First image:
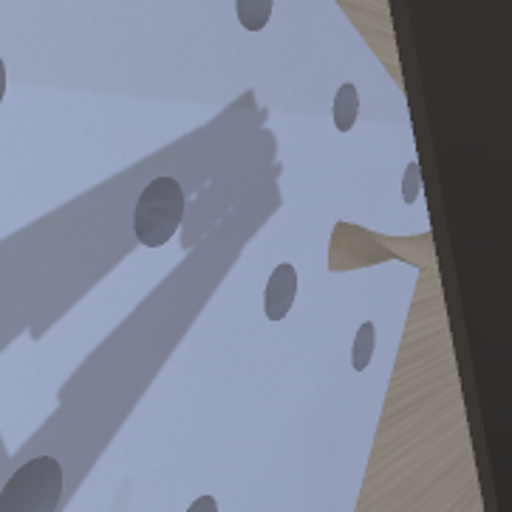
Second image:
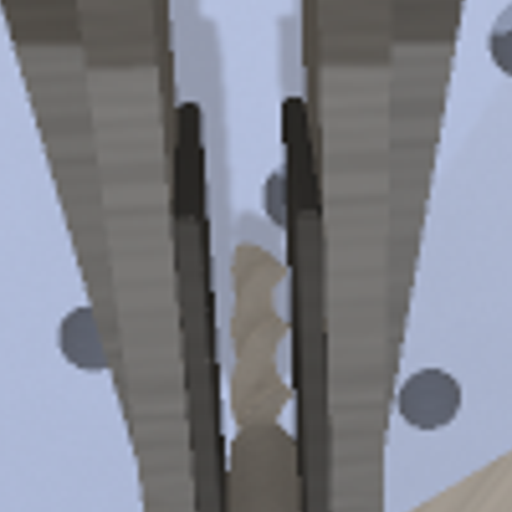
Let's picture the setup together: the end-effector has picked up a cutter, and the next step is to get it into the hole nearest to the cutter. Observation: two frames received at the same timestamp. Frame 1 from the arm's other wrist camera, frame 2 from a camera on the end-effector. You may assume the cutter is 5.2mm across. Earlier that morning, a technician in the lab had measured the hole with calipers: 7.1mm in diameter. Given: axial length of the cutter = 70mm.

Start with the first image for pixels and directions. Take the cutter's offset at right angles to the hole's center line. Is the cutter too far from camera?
Yes

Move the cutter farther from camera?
No

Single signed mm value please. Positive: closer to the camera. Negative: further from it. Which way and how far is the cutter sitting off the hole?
-2.9

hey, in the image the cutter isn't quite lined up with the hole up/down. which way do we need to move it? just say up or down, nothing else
up
